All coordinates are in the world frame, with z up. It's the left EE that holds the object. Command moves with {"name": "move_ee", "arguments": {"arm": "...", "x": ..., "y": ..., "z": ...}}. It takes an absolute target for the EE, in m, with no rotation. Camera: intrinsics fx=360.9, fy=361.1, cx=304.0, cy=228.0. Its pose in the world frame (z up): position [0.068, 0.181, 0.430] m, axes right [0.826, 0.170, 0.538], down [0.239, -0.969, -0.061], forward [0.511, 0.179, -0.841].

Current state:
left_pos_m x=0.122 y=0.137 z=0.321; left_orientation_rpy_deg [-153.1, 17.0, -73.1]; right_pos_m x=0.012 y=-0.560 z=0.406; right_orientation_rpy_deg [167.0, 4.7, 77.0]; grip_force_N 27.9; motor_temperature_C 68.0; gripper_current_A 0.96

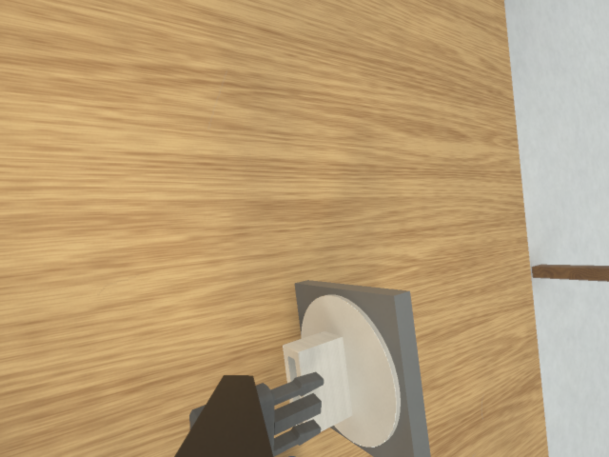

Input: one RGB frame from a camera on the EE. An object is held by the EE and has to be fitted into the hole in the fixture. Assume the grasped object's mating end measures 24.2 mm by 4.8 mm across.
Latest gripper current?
0.96 A
